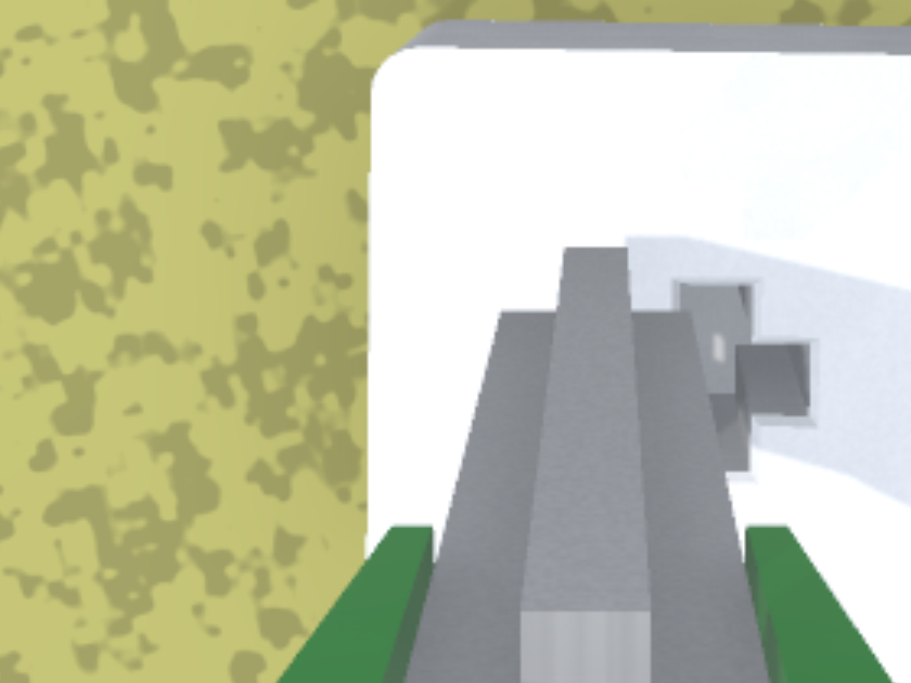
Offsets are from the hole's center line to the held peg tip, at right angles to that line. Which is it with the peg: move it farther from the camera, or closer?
Move it farther from the camera, 10 mm.

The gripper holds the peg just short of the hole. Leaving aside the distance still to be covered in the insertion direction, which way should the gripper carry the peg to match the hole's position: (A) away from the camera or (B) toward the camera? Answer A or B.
A

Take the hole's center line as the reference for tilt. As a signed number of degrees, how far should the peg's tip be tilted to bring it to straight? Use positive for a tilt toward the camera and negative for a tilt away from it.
+2°

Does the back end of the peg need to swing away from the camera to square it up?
Yes

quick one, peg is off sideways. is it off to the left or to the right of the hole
to the left

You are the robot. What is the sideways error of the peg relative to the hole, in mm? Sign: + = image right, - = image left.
-13 mm
